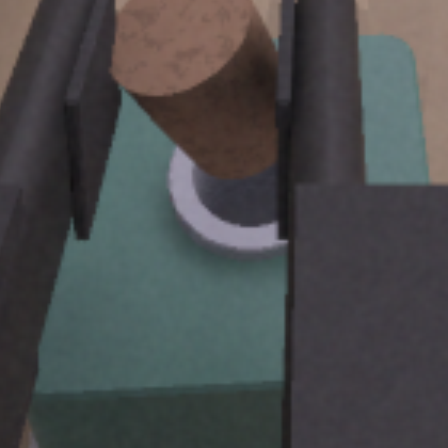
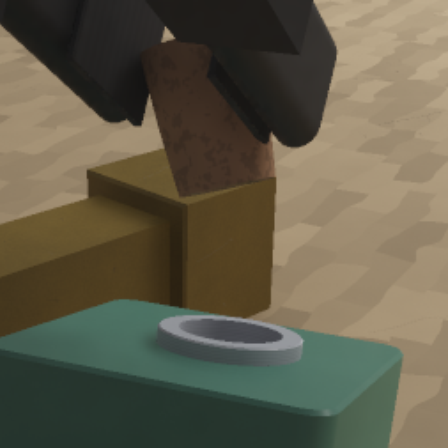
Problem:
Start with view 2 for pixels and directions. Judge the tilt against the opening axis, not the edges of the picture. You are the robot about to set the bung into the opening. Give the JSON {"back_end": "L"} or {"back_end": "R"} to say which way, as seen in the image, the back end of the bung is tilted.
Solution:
{"back_end": "L"}
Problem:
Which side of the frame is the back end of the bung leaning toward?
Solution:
Left
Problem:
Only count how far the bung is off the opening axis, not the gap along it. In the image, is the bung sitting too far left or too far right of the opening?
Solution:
Left
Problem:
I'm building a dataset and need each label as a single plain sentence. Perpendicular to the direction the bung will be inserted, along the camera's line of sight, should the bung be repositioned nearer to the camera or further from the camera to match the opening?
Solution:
It should be repositioned further from the camera.
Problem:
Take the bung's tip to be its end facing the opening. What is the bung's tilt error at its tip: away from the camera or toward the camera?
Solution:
The tip is off by 7.1° toward the camera.
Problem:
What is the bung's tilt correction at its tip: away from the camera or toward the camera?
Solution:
The tip needs 7.1° away from the camera.
